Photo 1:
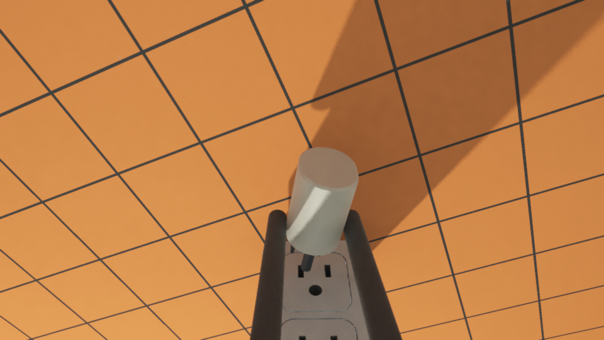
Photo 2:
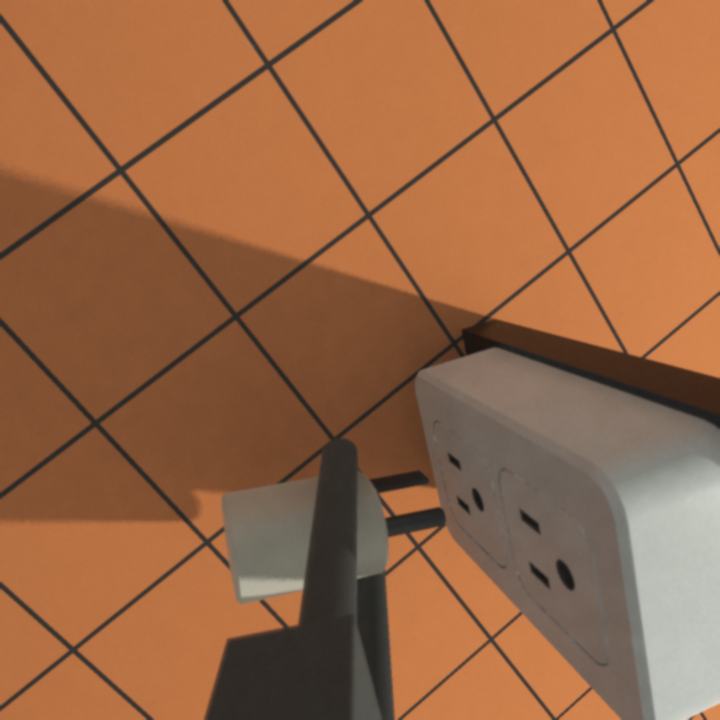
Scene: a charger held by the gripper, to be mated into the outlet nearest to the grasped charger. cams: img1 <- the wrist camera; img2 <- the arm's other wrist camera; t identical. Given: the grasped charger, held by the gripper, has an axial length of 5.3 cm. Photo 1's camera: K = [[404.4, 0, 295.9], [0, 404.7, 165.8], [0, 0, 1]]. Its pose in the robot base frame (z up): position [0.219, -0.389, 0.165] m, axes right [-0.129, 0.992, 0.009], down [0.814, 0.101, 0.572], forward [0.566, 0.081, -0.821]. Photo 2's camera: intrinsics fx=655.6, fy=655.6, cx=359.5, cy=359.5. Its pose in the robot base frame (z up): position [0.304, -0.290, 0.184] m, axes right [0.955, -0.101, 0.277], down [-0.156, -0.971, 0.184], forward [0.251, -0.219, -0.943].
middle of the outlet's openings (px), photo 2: (467, 490)
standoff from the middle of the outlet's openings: 7.8 mm

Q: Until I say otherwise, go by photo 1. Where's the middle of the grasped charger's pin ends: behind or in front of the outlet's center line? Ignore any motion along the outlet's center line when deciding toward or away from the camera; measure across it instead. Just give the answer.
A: behind

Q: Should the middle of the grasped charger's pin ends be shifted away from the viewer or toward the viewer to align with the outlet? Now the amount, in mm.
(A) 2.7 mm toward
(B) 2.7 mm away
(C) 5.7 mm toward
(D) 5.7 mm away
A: C
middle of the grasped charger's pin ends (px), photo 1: (305, 258)

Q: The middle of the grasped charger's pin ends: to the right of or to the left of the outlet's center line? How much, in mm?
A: 4.6 mm left

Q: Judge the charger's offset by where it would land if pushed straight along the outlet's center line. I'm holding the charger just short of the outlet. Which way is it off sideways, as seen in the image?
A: Left.
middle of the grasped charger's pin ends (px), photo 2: (433, 506)
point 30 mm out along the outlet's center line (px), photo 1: (316, 232)
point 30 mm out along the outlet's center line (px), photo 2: (356, 530)

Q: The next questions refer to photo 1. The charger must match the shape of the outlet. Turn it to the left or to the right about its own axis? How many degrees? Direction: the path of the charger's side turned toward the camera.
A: 1° right
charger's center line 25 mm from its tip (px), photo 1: (315, 218)
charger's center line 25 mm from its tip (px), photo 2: (341, 525)
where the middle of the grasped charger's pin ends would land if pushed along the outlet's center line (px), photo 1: (305, 269)
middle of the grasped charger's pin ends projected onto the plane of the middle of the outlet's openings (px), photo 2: (460, 496)
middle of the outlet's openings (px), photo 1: (314, 279)

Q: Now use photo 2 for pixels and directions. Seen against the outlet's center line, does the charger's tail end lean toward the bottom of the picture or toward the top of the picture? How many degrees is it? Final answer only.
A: 8° up

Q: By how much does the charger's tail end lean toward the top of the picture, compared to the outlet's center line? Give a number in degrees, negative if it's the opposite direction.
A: 8
